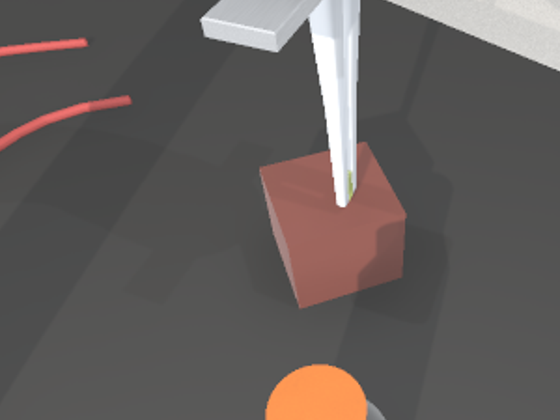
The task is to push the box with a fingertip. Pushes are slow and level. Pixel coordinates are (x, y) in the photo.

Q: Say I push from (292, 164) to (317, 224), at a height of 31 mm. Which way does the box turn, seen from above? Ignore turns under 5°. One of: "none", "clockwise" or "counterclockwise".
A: counterclockwise
